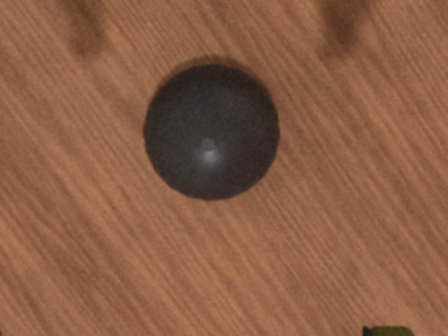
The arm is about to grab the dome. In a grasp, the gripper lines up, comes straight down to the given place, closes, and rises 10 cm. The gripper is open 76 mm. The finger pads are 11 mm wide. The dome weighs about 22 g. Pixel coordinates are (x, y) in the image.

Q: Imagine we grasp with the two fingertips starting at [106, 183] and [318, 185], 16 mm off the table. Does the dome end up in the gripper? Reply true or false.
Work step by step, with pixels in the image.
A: Way in: clear.
The fingers overlap it by 7 mm from their tips.
They meet a corner or a slope.
That's too steep for friction to hold.
Answer: false
